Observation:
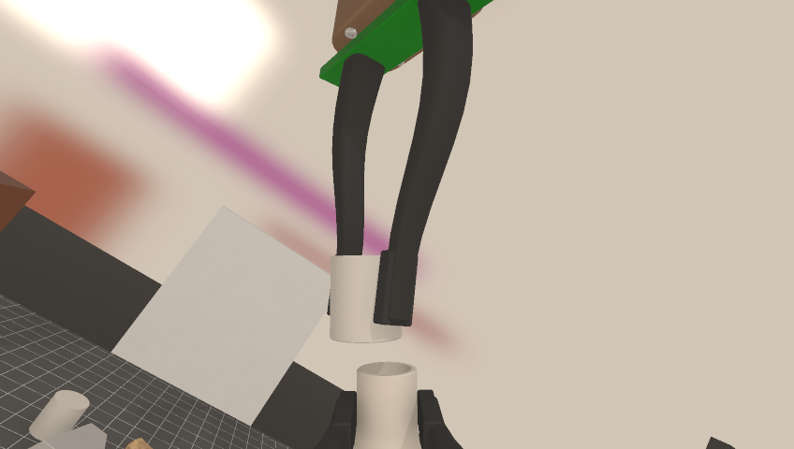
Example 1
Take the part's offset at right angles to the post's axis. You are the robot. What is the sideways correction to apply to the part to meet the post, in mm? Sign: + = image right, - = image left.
+6.9 mm

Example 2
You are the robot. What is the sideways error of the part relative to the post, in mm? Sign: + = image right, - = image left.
-6.9 mm

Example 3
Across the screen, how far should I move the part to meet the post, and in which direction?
6.9 mm to the right

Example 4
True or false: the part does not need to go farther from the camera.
False
